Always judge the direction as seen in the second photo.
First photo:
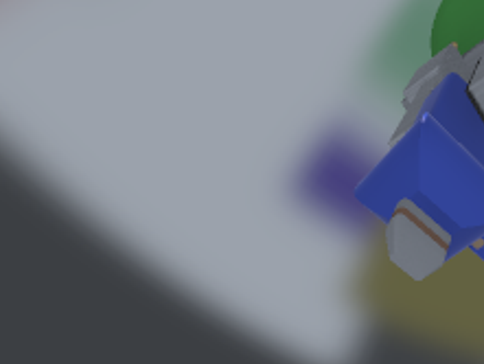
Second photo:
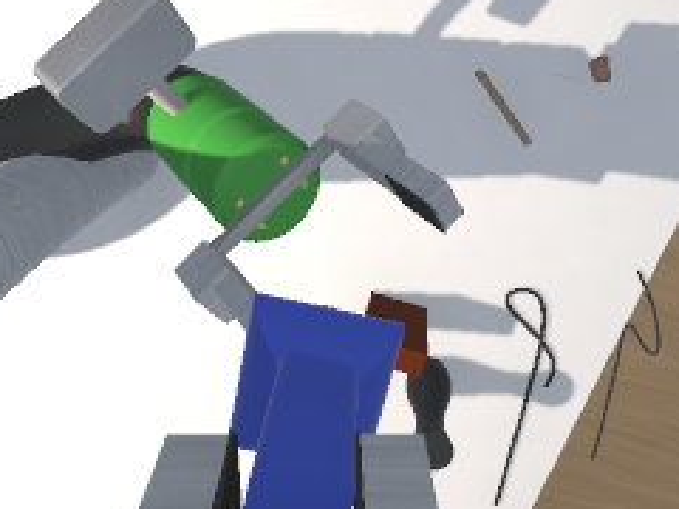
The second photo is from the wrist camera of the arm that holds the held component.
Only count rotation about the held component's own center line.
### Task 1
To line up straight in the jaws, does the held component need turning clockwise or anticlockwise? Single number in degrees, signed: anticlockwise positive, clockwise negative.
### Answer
+12.2
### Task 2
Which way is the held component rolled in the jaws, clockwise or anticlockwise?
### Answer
clockwise
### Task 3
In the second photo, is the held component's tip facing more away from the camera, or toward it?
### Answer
away
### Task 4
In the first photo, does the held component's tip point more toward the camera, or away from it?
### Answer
toward
